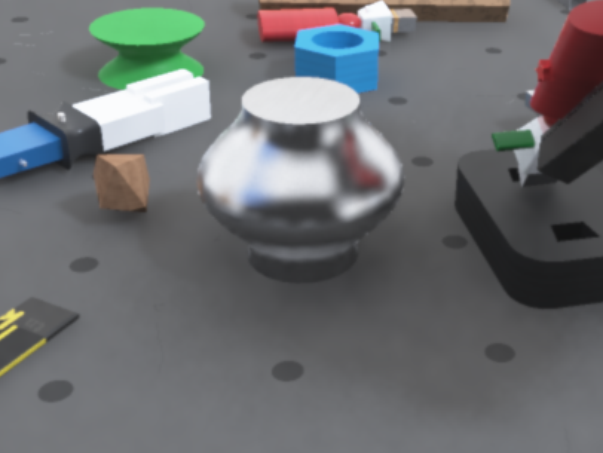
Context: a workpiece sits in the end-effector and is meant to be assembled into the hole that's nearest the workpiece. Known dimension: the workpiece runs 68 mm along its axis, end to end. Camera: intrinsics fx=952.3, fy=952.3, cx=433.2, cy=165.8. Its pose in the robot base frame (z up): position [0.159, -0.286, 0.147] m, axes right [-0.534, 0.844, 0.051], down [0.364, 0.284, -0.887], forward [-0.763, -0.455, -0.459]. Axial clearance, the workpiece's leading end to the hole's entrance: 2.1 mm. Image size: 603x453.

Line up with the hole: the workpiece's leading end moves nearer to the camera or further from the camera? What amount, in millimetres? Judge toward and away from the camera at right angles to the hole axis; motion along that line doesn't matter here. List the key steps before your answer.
Tip at (534, 175), hole at (527, 173)
Gap along the axis ≈ 2.1 mm
Pushed straight in, it lands at (534, 181)
Its miss has a component of 7.5 px nearer to the camera
Scale that way ≈ 1.55 px/mm
Offset = 7.5 / 1.55 = 4.8 mm
Answer: further, 4.8 mm
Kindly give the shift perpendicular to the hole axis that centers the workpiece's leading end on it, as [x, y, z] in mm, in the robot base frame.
[-3.5, -4.0, 0.0]
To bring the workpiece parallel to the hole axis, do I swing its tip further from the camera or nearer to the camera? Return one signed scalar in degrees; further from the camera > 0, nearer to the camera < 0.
-27
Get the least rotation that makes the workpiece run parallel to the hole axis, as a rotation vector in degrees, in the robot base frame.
[22, -19, 0]
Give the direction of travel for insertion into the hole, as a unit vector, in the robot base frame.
[0.00, 0.00, -1.00]
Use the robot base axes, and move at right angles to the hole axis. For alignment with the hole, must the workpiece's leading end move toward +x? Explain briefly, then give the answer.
Move to the right ≈ -2.2 mm, along [-0.41, 0.91, 0.00]
Move further from the camera ≈ 4.8 mm, along [-0.91, -0.41, 0.00]
x: -2.2 × -0.41 + 4.8 × -0.91 = -3.5 mm
Answer: no
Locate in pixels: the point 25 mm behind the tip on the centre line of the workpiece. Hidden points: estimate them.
(560, 125)
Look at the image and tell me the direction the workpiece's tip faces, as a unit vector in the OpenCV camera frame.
[-0.19, 0.55, 0.81]
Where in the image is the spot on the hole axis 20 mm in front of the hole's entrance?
(534, 112)
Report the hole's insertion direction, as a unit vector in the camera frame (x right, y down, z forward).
[-0.05, 0.89, 0.46]
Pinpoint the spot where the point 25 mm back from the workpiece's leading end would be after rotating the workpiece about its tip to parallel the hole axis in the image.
(543, 97)
